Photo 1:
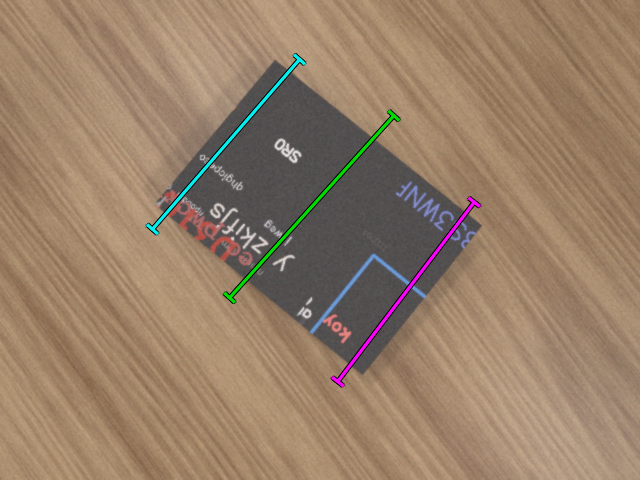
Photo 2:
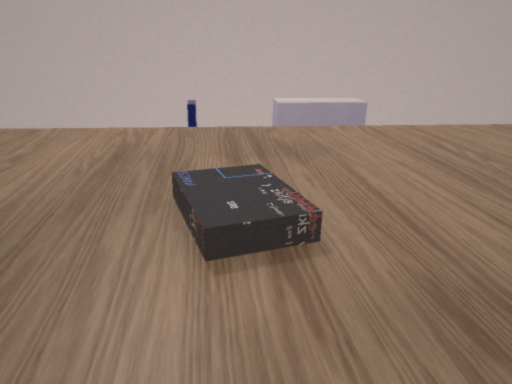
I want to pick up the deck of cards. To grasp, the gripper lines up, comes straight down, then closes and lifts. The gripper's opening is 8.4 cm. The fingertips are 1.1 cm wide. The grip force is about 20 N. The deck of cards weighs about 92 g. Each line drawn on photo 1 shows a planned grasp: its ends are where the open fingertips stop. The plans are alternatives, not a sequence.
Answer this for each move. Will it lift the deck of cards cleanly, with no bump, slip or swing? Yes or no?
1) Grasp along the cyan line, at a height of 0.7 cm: Yes
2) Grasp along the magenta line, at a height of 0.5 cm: Yes
